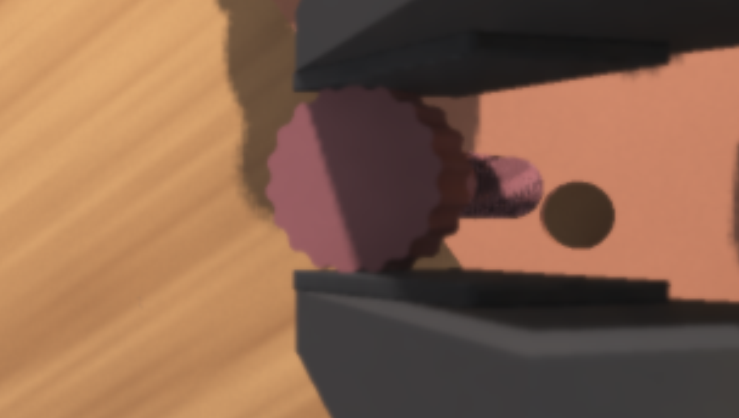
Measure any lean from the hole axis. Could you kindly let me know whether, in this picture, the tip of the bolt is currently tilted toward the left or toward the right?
The tip is tilted toward the right.

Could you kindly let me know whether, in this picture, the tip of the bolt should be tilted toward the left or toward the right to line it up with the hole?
The tip should be tilted toward the left.

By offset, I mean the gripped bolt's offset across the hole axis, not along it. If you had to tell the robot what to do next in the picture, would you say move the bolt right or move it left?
I'd say move it right.

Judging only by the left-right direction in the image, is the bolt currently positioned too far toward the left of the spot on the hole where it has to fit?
Yes

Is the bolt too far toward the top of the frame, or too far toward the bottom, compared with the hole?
Too far toward the top
